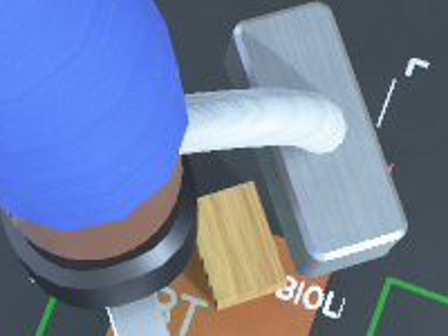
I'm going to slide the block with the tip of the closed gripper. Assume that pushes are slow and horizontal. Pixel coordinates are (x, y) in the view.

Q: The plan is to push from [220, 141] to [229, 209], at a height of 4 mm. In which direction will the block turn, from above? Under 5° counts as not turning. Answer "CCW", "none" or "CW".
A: none
